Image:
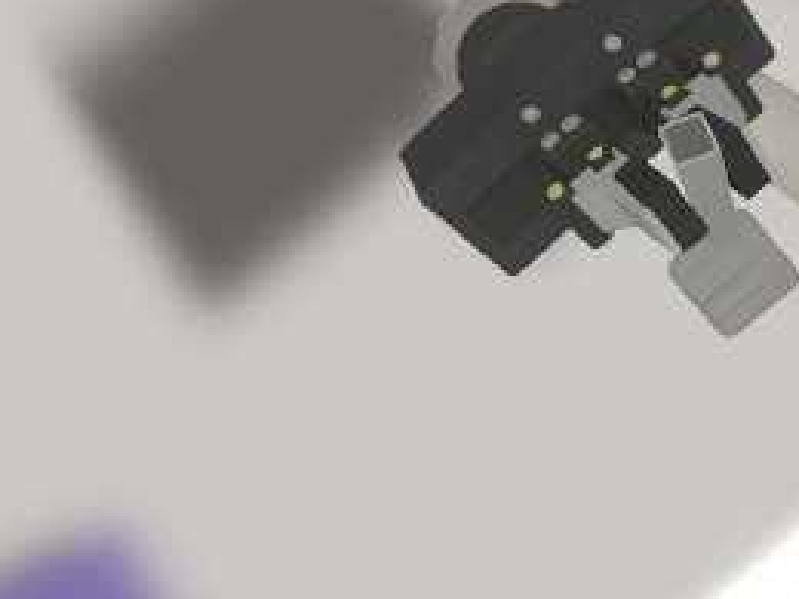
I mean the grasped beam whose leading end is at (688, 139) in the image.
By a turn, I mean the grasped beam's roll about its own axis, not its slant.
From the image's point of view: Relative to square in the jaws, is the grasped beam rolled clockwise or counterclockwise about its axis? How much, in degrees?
19° clockwise
